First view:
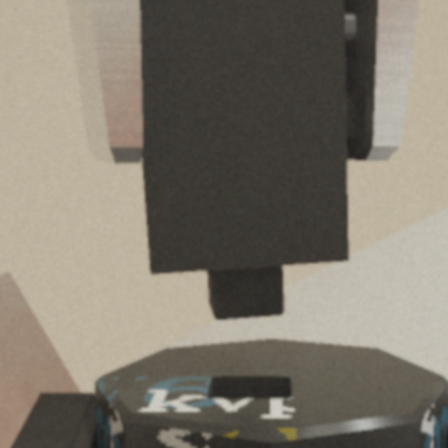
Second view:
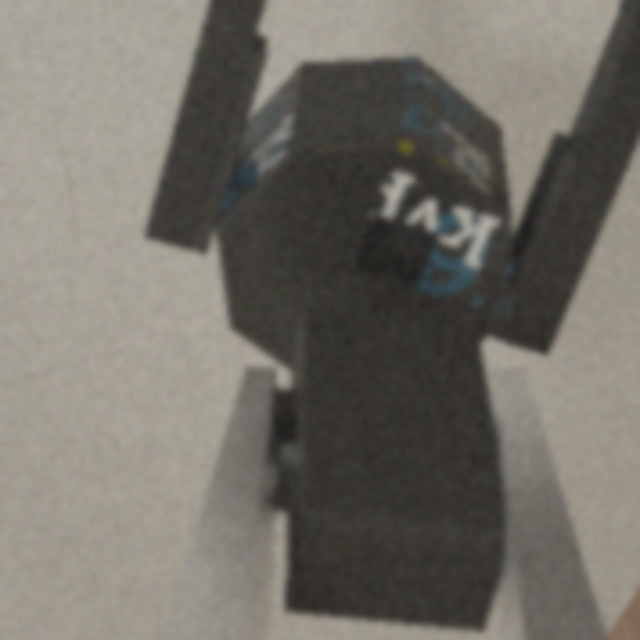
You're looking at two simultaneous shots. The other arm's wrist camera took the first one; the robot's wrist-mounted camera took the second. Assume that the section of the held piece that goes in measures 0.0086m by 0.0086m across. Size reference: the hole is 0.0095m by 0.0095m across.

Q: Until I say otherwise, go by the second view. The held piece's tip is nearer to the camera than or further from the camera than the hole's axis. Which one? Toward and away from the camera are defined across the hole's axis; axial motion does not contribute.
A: further
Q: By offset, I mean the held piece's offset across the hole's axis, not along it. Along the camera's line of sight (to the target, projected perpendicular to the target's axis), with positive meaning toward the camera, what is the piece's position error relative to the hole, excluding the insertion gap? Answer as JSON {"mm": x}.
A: {"mm": -9}
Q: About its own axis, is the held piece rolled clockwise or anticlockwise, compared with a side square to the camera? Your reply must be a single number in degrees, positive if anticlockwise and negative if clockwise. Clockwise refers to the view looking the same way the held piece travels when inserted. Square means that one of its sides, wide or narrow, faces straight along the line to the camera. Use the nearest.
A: -14
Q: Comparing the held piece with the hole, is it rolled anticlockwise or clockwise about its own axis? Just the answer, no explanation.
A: anticlockwise
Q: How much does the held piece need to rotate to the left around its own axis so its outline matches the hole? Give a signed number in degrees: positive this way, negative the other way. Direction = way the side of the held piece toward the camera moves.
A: -9
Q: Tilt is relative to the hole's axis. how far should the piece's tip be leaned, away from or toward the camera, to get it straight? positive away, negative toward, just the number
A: -2°
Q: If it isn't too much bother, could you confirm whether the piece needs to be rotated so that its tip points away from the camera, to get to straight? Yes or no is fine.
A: No
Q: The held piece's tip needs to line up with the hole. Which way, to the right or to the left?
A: right
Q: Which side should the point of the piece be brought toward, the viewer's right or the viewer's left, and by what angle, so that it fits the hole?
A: The viewer's right, 3°
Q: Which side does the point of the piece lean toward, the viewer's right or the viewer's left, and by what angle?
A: The viewer's left, 3°
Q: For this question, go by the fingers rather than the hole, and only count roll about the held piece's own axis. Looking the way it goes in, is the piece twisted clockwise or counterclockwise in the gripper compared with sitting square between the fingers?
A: It's twisted clockwise in the gripper.
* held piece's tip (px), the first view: (245, 310)
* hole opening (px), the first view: (250, 387)
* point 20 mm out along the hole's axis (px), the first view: (249, 211)
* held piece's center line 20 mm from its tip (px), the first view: (238, 146)
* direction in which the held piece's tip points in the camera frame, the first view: [0.04, 0.97, 0.23]
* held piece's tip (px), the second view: (378, 338)
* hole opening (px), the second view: (396, 251)
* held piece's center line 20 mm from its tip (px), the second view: (385, 425)
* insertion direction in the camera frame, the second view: [0.01, -0.63, 0.78]
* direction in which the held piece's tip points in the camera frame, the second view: [-0.05, -0.59, 0.80]
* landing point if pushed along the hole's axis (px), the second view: (379, 307)
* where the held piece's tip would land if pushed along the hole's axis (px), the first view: (246, 366)
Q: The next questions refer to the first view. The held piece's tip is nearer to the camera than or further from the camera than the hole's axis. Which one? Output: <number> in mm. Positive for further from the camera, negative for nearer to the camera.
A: 9
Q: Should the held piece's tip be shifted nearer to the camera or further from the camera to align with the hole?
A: nearer
